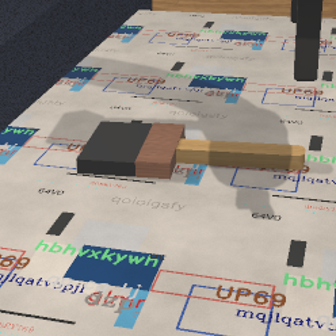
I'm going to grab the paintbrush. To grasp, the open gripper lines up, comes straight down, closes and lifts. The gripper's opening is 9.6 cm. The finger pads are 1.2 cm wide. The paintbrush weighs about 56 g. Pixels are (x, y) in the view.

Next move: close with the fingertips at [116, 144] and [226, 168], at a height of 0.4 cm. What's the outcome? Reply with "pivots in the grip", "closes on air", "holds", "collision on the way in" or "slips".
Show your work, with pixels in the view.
Way in: a finger hits the paintbrush at [111, 131].
Answer: collision on the way in
